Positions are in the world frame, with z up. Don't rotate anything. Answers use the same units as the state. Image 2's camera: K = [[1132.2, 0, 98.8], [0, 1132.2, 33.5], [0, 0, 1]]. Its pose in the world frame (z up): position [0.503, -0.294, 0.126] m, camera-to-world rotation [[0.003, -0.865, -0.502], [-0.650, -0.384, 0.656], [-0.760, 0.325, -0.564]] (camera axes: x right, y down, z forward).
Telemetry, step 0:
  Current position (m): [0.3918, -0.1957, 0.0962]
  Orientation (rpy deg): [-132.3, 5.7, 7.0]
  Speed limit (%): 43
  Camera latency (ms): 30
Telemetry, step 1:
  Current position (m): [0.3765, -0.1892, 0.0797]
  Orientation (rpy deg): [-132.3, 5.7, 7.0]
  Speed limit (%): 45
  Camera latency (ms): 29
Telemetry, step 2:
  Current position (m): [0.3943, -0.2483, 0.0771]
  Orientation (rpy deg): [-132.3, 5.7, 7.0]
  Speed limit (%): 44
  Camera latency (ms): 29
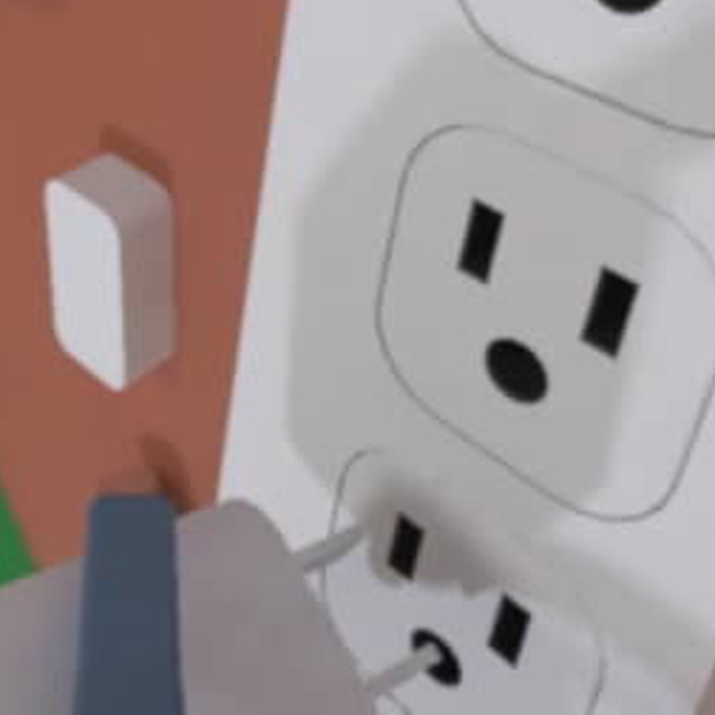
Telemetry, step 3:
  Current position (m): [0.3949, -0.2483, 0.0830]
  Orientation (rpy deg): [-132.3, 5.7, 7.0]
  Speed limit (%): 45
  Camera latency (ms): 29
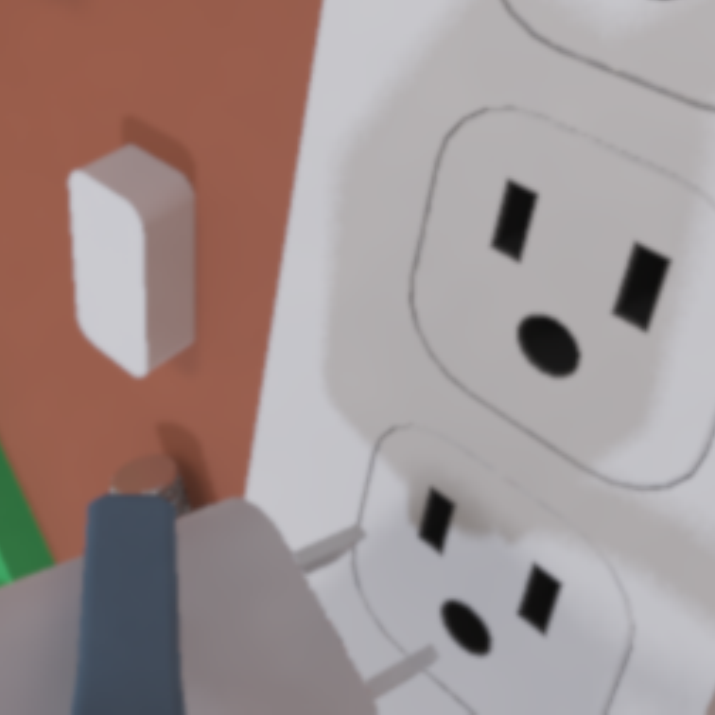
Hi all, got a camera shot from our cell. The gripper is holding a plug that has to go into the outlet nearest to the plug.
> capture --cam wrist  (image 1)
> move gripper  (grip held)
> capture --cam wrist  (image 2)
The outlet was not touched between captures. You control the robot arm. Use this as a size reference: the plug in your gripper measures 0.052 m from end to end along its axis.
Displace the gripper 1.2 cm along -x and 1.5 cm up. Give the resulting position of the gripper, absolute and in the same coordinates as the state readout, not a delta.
[0.3829, -0.2483, 0.0980]
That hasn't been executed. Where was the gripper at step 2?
[0.3943, -0.2483, 0.0771]
